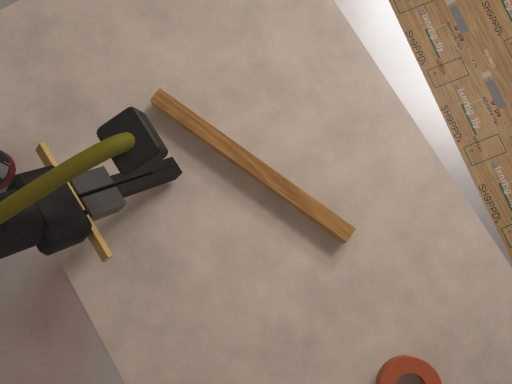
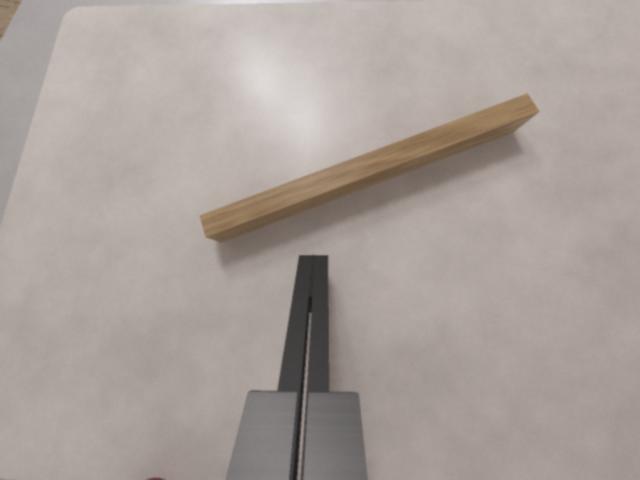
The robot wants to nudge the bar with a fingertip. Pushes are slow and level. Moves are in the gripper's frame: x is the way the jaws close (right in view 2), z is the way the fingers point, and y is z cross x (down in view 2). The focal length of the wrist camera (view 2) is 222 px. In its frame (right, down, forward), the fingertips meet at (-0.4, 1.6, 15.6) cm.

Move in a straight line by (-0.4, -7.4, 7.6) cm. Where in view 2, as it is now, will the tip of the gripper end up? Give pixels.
(309, 127)

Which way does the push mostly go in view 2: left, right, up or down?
up

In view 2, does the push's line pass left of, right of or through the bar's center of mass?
Left of it

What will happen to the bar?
It slides, and turns clockwise by about 30° (seen from above).

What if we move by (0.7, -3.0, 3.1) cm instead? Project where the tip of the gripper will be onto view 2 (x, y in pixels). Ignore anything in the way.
(323, 204)

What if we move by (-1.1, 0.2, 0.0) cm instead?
(298, 264)

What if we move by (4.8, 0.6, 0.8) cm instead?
(379, 261)
